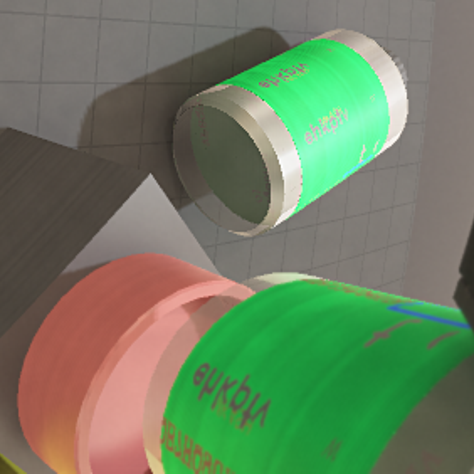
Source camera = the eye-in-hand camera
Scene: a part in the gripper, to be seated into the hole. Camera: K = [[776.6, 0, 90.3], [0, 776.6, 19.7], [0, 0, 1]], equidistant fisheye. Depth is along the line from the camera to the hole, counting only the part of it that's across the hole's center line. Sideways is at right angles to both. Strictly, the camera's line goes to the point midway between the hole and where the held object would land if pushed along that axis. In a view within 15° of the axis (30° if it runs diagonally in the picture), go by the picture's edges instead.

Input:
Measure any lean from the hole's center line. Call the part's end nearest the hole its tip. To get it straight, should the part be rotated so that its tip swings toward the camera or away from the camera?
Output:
Toward the camera
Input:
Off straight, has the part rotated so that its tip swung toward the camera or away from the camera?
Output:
Away from the camera
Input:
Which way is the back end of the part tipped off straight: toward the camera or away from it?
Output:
The back end is tipped toward the camera.
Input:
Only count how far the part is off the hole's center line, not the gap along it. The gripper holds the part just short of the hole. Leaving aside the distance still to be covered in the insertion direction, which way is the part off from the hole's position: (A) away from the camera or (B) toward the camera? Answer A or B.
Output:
B
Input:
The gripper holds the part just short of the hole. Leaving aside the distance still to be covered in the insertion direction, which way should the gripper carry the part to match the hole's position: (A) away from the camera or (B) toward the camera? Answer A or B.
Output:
A
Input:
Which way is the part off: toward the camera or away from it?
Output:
Toward the camera, 9.0 mm.
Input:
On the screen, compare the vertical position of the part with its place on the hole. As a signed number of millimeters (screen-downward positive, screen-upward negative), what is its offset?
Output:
-5.9 mm
